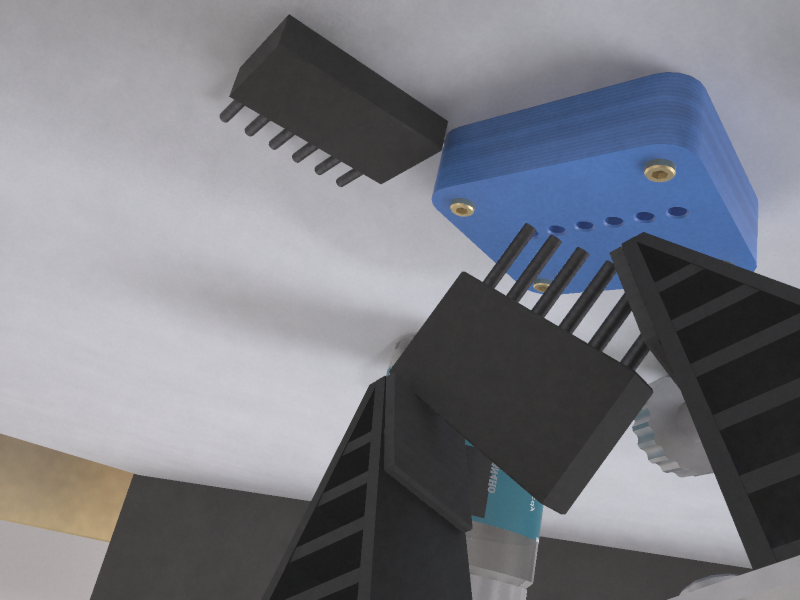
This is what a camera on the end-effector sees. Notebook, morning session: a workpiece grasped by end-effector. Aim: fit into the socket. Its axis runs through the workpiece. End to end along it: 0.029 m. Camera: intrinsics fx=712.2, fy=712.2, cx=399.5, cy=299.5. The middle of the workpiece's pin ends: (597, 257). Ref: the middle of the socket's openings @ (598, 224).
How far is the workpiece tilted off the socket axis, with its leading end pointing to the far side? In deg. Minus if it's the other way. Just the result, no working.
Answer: -13.4
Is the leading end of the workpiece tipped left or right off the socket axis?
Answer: Right
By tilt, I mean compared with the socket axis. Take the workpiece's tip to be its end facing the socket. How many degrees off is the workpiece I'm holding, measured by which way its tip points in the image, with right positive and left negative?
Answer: 27.9°
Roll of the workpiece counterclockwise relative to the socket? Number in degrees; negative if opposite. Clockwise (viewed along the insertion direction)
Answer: -0.1
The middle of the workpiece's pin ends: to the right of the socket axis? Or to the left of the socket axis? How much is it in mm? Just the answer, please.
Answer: 0.4 mm right
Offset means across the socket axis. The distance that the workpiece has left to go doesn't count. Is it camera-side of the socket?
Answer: Yes.
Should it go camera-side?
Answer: No.
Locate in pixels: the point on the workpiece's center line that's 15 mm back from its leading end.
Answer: (531, 349)
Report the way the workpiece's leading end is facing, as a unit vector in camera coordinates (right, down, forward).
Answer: [0.59, -0.81, 0.02]
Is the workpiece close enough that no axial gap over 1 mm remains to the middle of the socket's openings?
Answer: No
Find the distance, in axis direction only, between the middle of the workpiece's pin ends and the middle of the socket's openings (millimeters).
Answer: 16.3
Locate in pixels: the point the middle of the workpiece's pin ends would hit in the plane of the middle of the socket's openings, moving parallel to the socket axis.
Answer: (609, 155)
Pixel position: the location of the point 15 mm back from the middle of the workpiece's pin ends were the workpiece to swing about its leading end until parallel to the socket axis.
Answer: (584, 364)
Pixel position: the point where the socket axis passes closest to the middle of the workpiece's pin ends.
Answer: (587, 314)
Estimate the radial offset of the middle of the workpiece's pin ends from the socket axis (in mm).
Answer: 19.3
